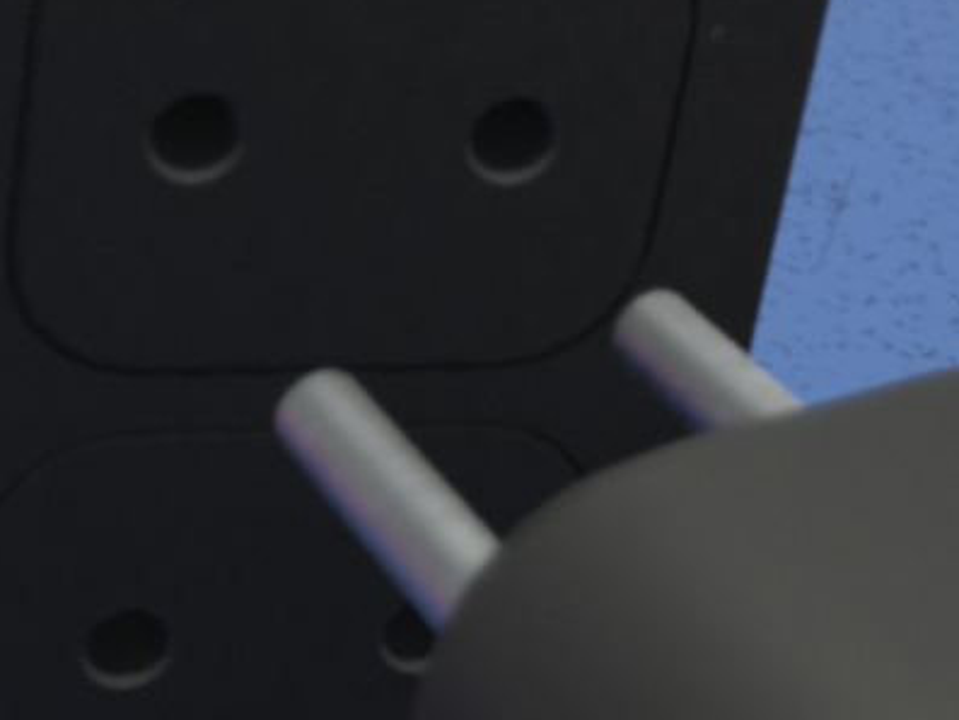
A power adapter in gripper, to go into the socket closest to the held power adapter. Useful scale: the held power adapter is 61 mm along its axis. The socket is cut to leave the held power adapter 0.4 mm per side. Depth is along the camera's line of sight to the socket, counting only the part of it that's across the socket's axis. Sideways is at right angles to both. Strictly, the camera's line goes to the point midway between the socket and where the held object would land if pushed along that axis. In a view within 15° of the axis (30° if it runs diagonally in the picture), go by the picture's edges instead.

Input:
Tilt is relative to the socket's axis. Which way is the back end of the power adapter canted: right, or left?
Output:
It's canted right.
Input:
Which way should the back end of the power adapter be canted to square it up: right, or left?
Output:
It should be canted left.
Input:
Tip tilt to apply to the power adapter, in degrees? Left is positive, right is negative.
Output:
-12.2°
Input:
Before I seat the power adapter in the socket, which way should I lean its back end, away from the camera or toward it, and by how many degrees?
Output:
Toward the camera, by 8.7 degrees.
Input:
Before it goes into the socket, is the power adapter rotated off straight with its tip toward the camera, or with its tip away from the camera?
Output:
It's rotated with its tip toward the camera.
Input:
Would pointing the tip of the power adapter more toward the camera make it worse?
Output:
Yes
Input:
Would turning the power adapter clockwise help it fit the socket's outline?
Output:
Yes.
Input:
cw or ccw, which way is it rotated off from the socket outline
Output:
ccw
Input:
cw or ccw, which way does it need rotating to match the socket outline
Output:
cw
